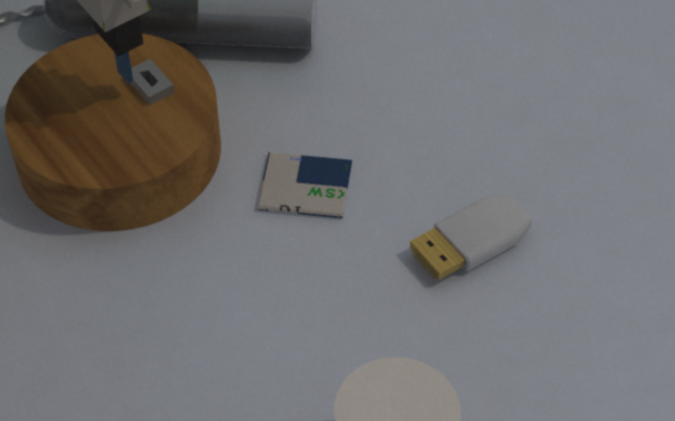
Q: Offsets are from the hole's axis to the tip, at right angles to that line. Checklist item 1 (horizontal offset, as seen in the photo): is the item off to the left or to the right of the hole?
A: Left
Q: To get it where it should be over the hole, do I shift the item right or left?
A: right
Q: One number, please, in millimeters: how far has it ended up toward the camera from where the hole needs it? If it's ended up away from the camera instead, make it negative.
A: +0.7 mm
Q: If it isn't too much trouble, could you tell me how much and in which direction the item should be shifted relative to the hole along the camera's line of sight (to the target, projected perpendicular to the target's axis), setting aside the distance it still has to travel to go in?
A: 0.7 mm away from the camera
